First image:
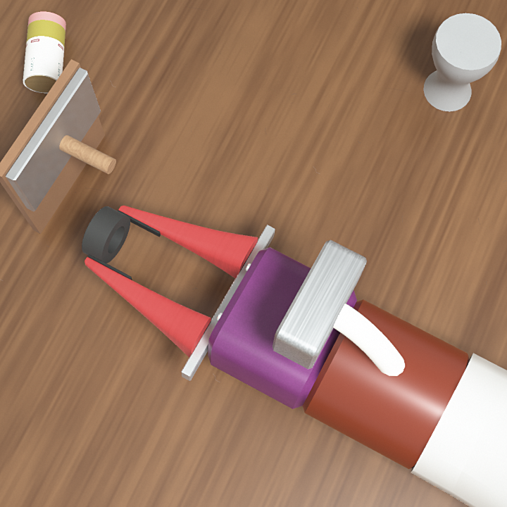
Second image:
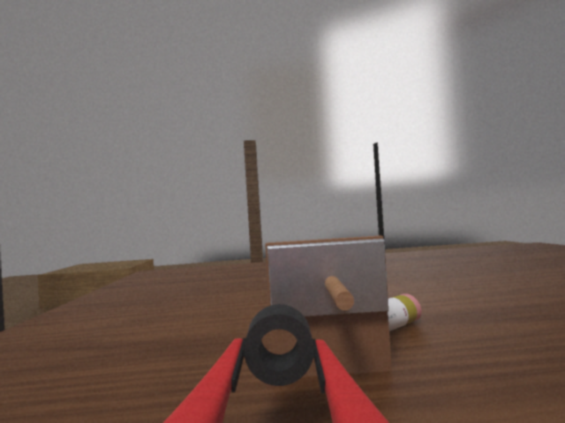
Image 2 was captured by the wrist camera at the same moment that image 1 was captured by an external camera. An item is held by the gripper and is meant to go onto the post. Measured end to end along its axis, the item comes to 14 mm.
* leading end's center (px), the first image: (96, 229)
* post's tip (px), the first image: (111, 166)
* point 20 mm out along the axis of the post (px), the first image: (140, 181)
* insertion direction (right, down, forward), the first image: [-0.88, -0.45, 0.15]
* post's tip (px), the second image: (344, 300)
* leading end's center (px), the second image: (279, 335)
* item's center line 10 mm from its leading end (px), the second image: (279, 345)
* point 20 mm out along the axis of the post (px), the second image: (355, 315)
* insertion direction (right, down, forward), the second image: [0.00, 0.01, 1.00]
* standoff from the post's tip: 9 mm
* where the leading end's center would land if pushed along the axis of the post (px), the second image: (279, 327)
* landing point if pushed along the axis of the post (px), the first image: (83, 223)
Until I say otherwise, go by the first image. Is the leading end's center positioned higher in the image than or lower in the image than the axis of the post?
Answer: lower
